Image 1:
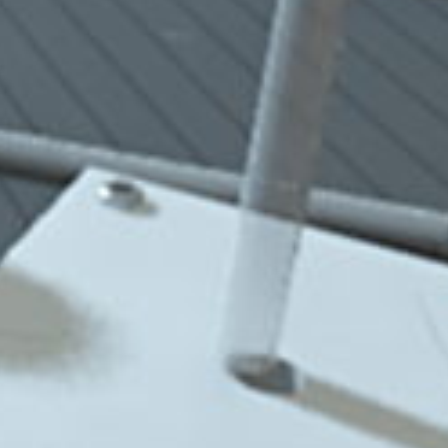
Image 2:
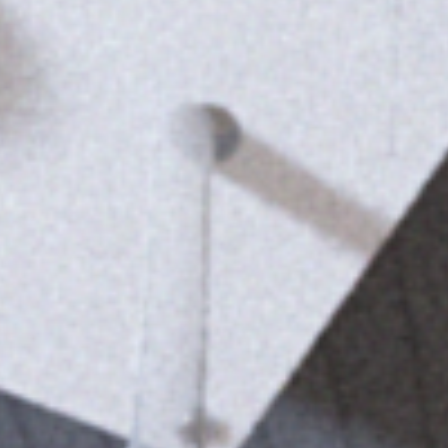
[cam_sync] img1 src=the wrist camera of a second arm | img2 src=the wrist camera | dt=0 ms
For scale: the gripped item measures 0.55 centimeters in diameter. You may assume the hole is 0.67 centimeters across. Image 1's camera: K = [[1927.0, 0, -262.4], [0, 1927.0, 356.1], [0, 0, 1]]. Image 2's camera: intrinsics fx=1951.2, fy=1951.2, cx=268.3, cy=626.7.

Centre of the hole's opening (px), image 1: (269, 374)
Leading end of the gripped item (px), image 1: (243, 359)
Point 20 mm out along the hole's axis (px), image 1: (314, 176)
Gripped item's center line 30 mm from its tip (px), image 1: (307, 35)
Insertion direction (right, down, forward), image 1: [-0.04, 0.84, 0.55]
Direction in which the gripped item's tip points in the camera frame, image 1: [-0.06, 0.89, 0.44]
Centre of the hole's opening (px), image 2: (206, 134)
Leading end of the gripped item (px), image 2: (182, 126)
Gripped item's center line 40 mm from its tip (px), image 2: (171, 367)
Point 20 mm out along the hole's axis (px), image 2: (199, 267)
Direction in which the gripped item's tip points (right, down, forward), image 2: [-0.01, -0.65, 0.76]
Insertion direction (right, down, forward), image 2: [0.01, -0.74, 0.67]
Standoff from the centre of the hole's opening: 0.7 mm
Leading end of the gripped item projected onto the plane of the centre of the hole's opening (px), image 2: (182, 122)
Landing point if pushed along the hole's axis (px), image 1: (242, 365)

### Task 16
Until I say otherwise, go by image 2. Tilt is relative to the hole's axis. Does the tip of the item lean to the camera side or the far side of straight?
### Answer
It leans to the far side, by 7°.

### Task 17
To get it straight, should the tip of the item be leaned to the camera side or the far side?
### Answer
Lean it 7° to the camera side.

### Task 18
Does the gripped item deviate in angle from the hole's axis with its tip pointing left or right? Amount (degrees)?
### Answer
Left, 1°

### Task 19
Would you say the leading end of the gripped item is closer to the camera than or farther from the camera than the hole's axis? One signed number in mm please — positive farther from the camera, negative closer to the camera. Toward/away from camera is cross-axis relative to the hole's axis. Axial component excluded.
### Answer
-1.1

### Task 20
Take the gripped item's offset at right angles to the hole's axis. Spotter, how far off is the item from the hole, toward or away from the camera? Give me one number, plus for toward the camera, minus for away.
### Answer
+1.1 mm
